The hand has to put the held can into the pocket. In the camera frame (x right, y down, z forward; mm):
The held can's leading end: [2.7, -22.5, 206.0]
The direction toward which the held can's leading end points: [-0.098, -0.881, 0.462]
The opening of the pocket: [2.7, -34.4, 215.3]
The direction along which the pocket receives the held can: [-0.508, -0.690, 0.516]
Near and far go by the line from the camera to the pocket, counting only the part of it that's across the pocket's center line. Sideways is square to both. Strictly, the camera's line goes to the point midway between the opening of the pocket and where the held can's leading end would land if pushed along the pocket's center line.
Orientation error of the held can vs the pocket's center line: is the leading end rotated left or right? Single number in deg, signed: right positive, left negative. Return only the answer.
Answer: 26
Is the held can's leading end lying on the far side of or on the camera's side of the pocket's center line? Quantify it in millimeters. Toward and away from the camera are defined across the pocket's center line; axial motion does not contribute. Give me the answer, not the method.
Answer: Camera's side, 4 mm
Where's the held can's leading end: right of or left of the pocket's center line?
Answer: Left
